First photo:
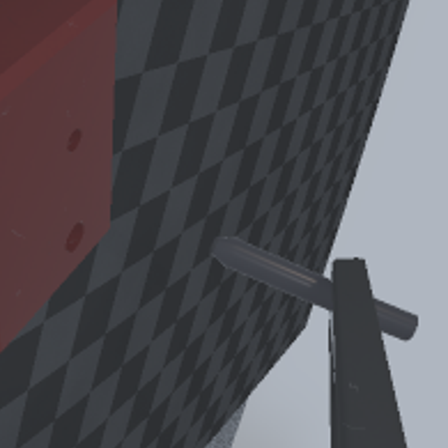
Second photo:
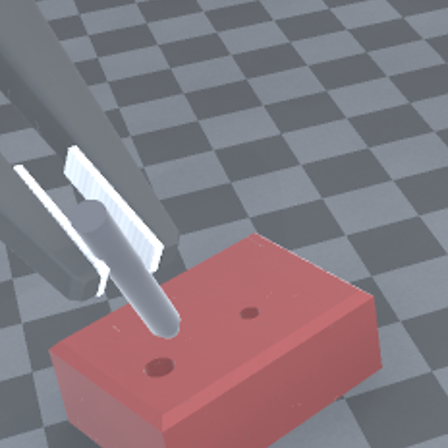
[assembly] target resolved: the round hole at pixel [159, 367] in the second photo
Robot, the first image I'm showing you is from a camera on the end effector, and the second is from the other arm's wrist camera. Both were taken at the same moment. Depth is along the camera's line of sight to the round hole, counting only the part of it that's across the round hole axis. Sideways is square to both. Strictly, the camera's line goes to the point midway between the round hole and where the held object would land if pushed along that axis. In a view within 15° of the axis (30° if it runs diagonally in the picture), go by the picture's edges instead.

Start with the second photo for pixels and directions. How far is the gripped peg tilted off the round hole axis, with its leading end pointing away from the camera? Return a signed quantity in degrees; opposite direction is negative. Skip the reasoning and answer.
27
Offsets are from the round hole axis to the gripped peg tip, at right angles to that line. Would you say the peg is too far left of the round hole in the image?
No
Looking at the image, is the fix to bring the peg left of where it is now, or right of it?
The fix is to bring it left.
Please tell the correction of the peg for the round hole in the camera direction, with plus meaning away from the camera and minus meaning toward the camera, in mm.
+12.9 mm
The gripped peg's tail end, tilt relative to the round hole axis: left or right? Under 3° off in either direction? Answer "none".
Left
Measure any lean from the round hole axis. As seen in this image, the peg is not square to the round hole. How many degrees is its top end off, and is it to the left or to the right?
11 degrees, to the left
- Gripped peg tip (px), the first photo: (214, 244)
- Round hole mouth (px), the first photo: (75, 237)
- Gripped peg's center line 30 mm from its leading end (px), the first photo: (387, 318)
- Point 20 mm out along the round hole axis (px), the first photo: (203, 294)
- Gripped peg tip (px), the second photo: (169, 329)
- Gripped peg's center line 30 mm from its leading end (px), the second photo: (99, 232)
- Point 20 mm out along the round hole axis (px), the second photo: (135, 261)
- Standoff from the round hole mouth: 1.58 cm
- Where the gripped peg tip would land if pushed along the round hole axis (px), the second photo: (188, 413)
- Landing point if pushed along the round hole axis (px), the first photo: (120, 204)
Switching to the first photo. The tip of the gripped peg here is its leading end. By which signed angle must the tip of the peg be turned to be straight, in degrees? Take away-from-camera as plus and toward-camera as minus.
+29°
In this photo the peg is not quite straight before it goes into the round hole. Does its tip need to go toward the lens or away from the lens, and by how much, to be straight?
Away from the lens, 29°
